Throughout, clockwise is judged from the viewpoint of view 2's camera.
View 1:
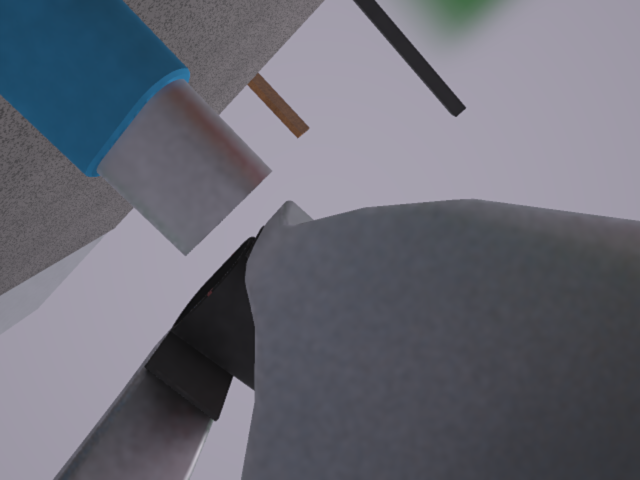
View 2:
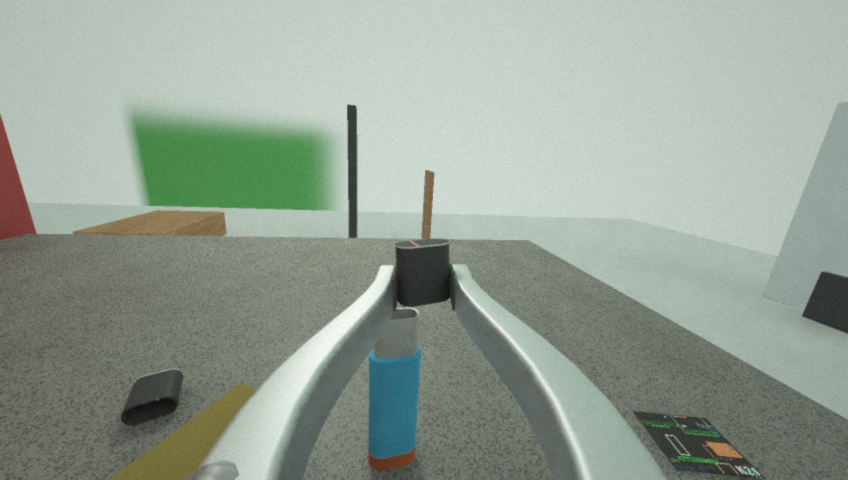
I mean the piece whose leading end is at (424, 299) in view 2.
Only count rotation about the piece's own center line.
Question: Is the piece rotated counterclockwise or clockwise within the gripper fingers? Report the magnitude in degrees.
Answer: counterclockwise, 18°

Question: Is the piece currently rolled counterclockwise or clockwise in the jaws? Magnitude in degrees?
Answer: counterclockwise, 18°
